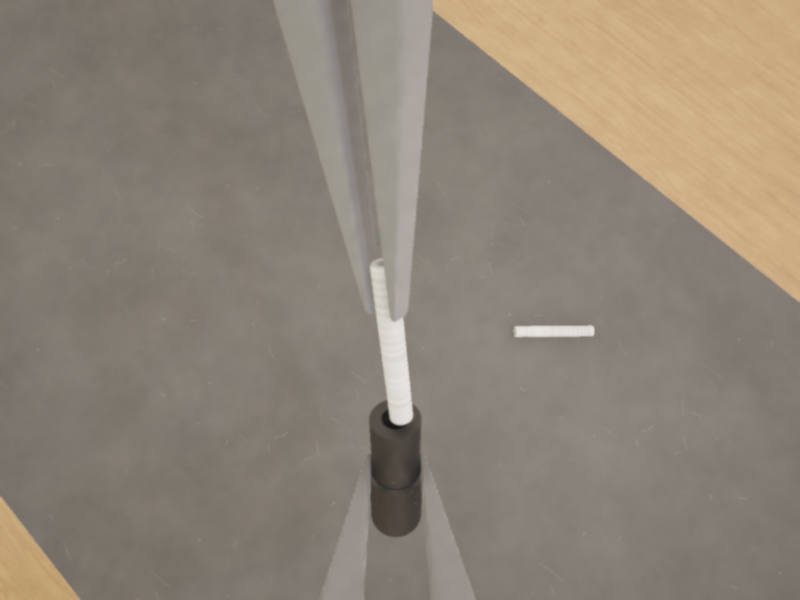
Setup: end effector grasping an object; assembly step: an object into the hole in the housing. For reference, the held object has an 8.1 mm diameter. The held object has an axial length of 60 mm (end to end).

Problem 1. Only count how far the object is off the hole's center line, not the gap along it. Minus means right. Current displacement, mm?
-2.2 mm
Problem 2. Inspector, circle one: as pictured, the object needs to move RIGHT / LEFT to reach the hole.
Left
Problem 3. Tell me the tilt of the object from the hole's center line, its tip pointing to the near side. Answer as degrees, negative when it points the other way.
4
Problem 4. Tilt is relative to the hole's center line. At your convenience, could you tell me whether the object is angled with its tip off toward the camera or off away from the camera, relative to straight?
Toward
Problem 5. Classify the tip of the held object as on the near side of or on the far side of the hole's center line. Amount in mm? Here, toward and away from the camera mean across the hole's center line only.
2.0 mm to the near side
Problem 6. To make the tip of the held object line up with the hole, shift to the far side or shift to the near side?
Far side
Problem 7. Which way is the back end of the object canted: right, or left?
It's canted left.
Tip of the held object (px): (401, 416)
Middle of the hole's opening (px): (395, 418)
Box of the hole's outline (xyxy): [381, 407, 409, 429]
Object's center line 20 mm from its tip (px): (396, 372)
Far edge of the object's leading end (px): (401, 408)
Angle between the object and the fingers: 0°
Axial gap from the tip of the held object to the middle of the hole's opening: 3.2 mm
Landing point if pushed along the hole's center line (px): (401, 422)
